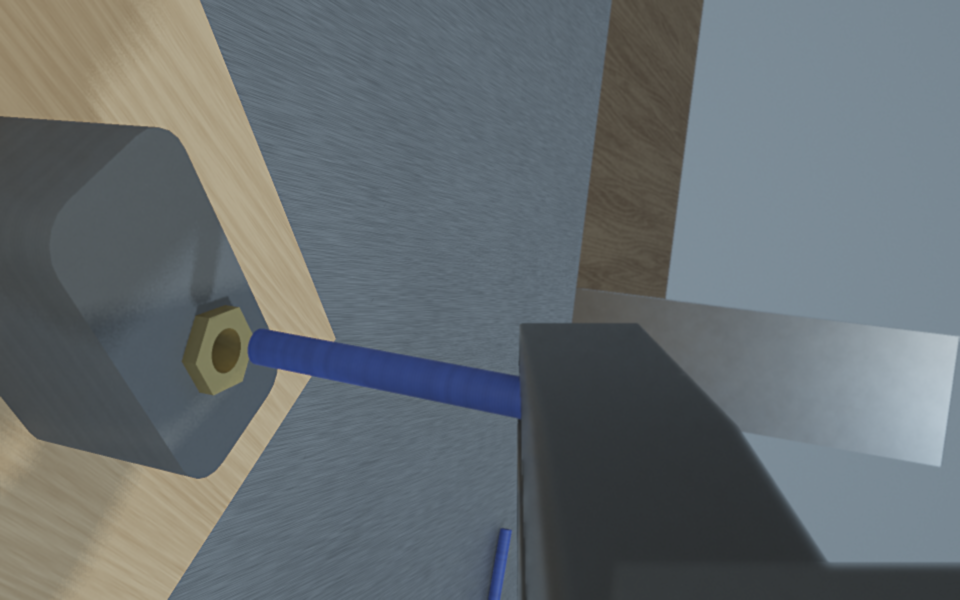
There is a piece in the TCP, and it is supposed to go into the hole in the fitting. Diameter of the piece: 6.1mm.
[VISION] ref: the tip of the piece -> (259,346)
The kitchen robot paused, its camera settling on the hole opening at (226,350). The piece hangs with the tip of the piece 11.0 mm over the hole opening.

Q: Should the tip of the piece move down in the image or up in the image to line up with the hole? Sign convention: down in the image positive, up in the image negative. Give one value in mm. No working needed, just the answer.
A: +1.7
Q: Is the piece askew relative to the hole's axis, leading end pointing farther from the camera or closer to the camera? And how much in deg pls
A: Farther, 2°
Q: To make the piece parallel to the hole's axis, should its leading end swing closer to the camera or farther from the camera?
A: Closer
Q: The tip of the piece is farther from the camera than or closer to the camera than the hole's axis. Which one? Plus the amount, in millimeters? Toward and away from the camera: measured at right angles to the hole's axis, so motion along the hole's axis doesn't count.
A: Closer, 6.3 mm
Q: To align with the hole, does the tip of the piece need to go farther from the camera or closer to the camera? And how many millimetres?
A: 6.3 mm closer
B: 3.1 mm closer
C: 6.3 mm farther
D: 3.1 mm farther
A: C
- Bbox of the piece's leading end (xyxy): [247, 328, 270, 364]
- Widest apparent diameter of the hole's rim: 46 px
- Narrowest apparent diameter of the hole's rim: 28 px
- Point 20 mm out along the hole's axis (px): (323,368)
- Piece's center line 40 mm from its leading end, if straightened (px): (481,385)
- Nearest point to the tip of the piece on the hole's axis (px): (278,360)
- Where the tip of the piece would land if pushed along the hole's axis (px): (205,337)
